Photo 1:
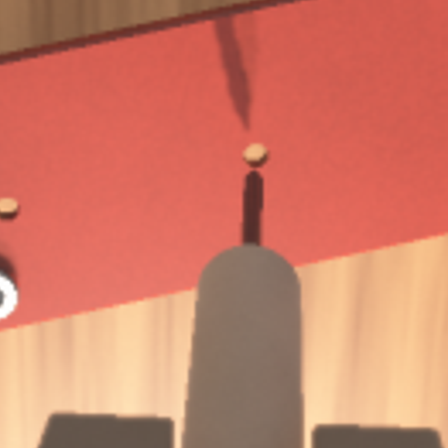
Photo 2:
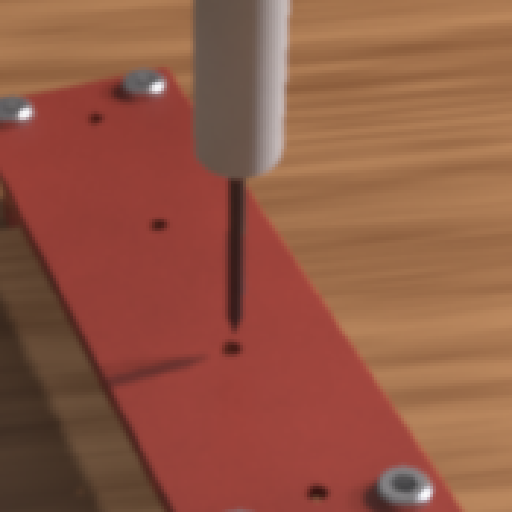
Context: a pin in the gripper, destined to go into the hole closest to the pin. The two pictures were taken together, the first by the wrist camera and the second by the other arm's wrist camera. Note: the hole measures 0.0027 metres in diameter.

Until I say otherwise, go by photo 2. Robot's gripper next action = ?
Tilt the pin's tail end 8 degrees to the far side, pivoting on its tip. Shift the pin 0.5 mm to the far side. Then guide it straight in.
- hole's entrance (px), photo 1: (256, 156)
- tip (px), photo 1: (254, 169)
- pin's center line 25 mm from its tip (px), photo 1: (249, 272)
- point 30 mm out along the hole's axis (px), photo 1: (299, 279)
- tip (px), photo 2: (234, 332)
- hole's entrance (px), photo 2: (230, 348)
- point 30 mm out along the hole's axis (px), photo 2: (228, 137)
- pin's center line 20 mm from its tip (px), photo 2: (236, 210)
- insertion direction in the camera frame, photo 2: [0.00, 0.70, 0.71]
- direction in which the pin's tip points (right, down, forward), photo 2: [-0.03, 0.59, 0.81]
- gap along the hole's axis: 2.9 mm
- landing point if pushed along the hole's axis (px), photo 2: (234, 351)
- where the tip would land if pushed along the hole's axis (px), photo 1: (250, 159)
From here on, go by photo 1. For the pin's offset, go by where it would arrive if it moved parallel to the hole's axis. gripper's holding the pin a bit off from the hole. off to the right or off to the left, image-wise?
to the left
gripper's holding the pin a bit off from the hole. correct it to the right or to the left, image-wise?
to the right
